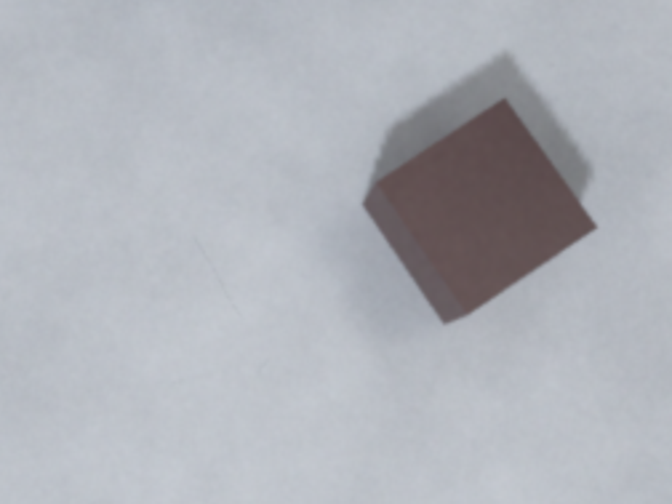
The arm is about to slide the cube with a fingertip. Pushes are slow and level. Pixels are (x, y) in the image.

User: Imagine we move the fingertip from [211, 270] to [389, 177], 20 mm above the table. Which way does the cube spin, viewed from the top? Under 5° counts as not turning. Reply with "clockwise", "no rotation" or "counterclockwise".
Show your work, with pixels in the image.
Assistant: In the image, it goes mostly right.
The center of mass is at [473, 215].
The push's line passes above the center of mass.
Pushing right, above the center of mass, turns it clockwise.
Answer: clockwise
